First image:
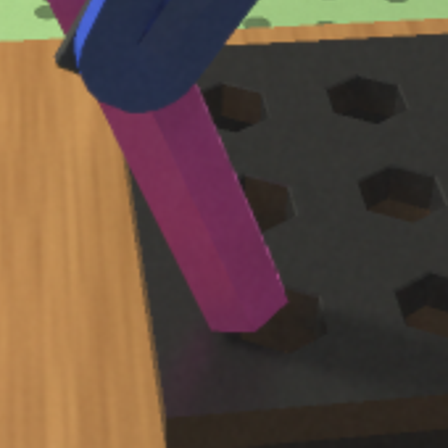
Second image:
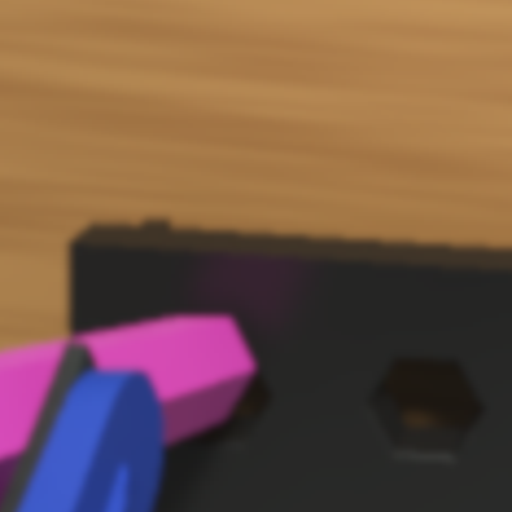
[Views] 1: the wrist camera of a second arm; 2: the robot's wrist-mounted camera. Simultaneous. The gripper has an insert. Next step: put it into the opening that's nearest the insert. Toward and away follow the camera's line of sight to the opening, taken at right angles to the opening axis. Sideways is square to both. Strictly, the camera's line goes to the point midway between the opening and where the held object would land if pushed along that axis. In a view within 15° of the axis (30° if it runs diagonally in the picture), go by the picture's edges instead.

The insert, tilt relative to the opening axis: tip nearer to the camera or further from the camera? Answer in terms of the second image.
Further
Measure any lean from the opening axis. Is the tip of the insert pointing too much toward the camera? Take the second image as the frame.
No
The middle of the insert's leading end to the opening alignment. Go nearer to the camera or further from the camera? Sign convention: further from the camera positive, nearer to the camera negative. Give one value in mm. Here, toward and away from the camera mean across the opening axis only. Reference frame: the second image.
3.9
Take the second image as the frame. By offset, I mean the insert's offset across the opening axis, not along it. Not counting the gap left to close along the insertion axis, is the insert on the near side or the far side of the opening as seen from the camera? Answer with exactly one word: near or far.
near
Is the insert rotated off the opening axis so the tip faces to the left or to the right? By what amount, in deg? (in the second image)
11 degrees right
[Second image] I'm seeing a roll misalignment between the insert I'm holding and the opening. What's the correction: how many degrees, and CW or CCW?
3° CW
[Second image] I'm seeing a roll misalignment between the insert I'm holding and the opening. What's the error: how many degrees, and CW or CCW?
3° CCW
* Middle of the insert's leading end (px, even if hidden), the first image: x=246, y=304
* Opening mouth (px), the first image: x=280, y=316
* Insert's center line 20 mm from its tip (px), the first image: x=198, y=200
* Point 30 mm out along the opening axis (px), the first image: x=294, y=139
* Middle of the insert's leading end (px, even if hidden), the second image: x=202, y=367
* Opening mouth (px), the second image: x=213, y=395
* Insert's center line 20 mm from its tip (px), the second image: x=134, y=388
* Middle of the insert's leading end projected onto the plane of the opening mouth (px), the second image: x=211, y=356
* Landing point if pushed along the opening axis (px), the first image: x=245, y=320
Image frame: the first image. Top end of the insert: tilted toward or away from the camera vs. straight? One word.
toward
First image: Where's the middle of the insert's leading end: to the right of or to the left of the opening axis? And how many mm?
4.7 mm left
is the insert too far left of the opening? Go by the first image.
yes
